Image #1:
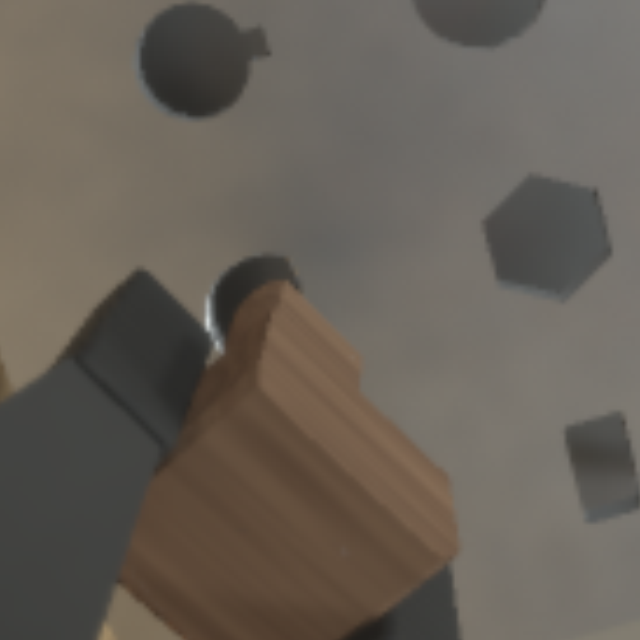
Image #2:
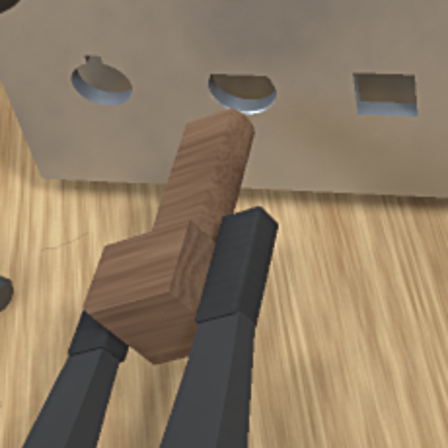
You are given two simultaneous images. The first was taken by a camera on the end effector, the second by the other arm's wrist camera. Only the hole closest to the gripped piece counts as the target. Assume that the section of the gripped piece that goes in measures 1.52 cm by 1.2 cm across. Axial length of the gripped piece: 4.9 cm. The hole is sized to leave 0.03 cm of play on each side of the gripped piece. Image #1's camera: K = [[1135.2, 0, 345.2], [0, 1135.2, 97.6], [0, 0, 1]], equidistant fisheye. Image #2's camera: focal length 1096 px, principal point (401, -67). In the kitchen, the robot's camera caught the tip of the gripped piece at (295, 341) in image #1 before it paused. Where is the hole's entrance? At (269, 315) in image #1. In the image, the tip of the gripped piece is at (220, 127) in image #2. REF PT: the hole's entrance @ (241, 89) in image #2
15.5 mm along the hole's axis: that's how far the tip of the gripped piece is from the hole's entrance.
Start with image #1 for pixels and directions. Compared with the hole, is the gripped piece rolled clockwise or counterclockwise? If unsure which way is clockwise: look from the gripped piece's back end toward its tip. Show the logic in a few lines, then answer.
Across its tip, its midline runs from (249, 295) to (341, 386)
Matched to the hole, that would run from (276, 280) to (314, 400)
So it's rolled about 28° counterclockwise
=> counterclockwise
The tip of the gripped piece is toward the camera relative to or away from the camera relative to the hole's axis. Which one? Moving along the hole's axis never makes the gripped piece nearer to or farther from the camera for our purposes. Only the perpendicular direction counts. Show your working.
Image #1: tip at (295, 341), hole at (269, 315)
Image #2: tip at (220, 127), hole at (241, 89)
Let g be the gap along the axis, d the offset away from image #1's camera, and s the offset to the right in image #1
s ≈ 3.8 mm
In image #1 it looks 2.1 mm out along the axis: 0.32 g + 0.95 d - 0.04 s = 2.1
In image #2 it looks 9.1 mm out along the axis: 0.76 g + 0.1 d - 0.64 s = 9.1
Solving: g = 15.6 mm, d = -2.9 mm
=> toward
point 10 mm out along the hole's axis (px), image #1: (262, 341)
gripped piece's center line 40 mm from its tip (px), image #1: (267, 502)
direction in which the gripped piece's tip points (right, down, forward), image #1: [0.02, -0.12, 0.99]
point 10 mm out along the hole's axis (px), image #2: (232, 122)
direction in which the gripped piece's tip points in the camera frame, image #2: [0.10, -0.64, 0.77]
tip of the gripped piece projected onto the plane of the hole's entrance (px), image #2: (235, 75)
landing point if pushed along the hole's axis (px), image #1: (303, 301)
